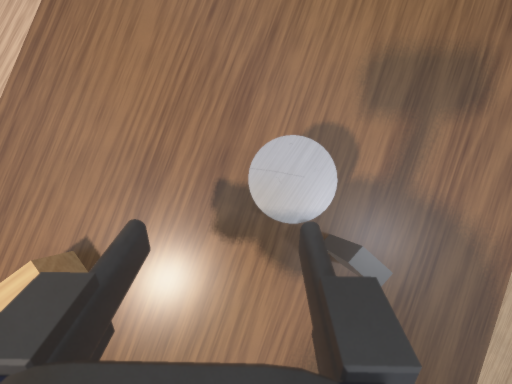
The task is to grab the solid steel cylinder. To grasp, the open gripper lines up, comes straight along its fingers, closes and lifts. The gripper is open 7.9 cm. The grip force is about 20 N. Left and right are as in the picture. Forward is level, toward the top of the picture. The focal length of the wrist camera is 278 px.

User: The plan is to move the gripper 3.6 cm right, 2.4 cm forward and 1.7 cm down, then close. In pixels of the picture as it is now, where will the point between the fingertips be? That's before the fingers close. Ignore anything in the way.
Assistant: (288, 194)

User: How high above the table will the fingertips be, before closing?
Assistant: 6.5 cm

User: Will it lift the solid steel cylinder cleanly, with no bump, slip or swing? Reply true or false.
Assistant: true

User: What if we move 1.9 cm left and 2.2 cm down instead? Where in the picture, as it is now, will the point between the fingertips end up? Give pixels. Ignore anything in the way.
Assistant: (196, 234)

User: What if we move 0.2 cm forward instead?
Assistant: (223, 235)

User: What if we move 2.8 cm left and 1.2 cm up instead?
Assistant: (162, 241)

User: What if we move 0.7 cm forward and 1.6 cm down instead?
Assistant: (227, 223)
